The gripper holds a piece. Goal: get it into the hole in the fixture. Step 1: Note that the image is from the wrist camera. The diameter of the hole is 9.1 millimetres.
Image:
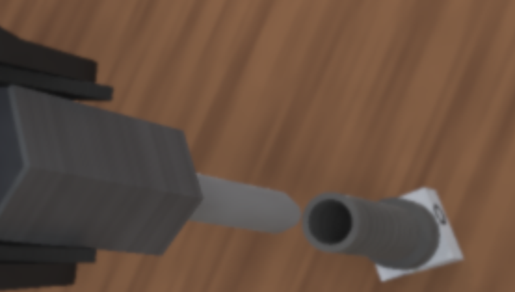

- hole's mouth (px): [329, 221]
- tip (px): [288, 214]
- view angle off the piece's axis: 29°
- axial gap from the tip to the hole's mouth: 16.4 mm
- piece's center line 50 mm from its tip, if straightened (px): [116, 184]
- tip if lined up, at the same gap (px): [288, 214]
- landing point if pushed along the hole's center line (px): [329, 221]
